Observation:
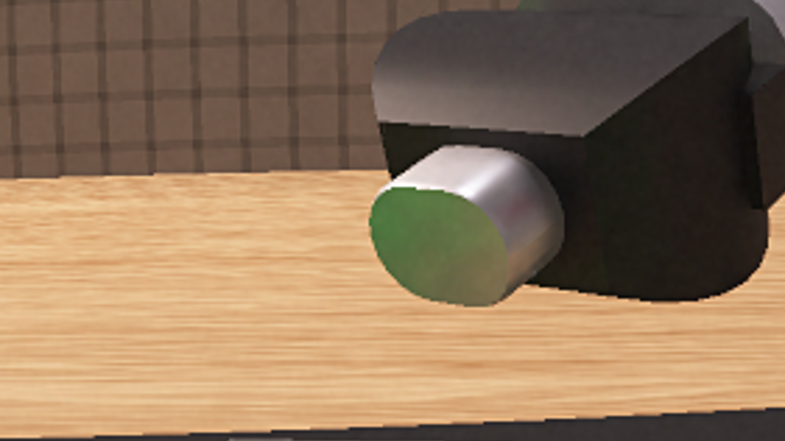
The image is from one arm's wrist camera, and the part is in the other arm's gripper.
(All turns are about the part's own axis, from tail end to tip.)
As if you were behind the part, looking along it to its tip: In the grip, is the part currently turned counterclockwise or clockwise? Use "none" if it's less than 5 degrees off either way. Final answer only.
counterclockwise
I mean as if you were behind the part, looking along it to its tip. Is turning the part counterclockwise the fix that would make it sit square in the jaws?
no
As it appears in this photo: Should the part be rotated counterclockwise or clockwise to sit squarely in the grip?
counterclockwise
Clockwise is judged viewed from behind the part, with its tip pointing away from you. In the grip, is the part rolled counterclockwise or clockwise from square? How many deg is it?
counterclockwise, 23 degrees
